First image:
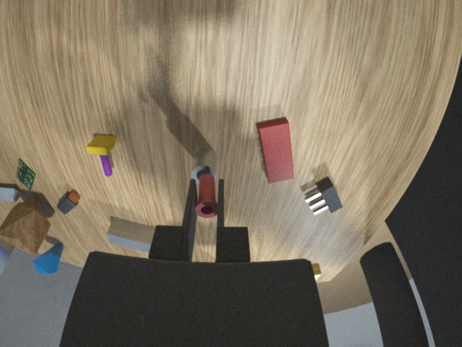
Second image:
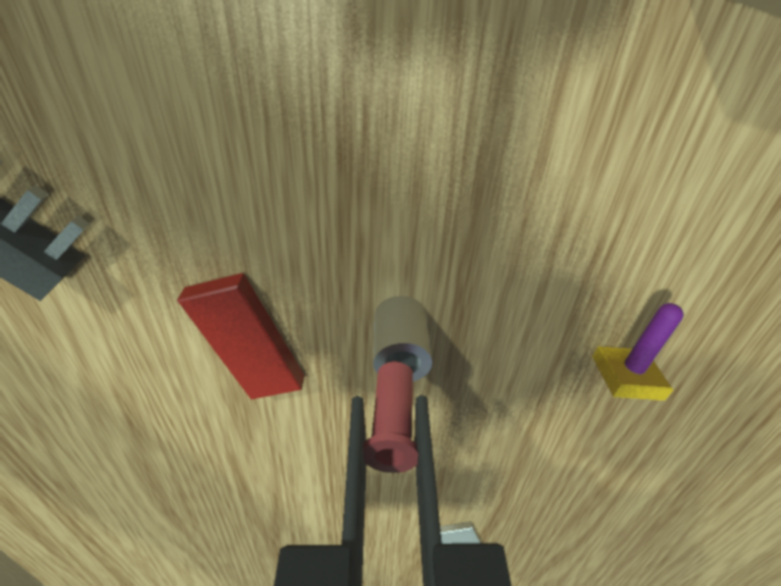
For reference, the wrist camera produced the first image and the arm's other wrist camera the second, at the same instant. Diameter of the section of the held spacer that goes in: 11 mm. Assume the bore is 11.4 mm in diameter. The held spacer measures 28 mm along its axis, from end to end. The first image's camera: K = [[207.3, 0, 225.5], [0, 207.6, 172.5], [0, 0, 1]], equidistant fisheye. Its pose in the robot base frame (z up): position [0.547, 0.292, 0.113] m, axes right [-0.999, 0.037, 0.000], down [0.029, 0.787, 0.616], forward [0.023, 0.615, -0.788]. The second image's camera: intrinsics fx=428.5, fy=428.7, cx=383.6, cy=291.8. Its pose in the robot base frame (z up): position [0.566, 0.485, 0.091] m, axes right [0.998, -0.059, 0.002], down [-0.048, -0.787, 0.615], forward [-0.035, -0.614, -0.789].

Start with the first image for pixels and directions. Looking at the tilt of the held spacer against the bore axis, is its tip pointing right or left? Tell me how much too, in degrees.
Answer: 4 degrees left
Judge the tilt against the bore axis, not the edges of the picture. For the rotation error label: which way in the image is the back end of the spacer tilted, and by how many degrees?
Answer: Right, 4°
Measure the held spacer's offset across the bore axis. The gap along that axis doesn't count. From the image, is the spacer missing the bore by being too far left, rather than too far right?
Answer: No
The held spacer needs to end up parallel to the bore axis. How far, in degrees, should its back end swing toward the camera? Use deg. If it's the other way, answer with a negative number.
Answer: 0
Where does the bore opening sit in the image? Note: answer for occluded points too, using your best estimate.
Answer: (204,175)
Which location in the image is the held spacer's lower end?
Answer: (207,179)
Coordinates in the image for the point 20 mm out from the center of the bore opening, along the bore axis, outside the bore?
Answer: (201,195)
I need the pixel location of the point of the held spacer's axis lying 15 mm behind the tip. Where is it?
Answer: (207,195)
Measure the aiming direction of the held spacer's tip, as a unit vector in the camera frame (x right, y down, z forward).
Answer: [-0.07, -0.63, 0.78]
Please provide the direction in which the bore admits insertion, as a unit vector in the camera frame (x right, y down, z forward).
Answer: [0.00, -0.62, 0.79]
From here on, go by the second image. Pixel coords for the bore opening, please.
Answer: (402,363)
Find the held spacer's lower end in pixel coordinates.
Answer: (395,374)
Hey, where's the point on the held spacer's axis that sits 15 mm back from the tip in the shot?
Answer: (392,415)
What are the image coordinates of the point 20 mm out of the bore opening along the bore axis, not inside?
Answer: (405,417)
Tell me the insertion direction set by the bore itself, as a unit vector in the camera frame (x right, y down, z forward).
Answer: [0.00, -0.61, 0.79]
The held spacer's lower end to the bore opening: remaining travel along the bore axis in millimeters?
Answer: 4.3 mm
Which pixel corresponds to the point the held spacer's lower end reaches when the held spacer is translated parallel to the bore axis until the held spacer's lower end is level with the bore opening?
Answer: (395,364)
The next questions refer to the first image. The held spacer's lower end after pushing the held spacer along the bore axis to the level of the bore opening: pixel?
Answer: (207,175)
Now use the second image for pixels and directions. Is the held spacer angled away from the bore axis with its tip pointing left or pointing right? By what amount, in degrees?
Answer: 4 degrees right
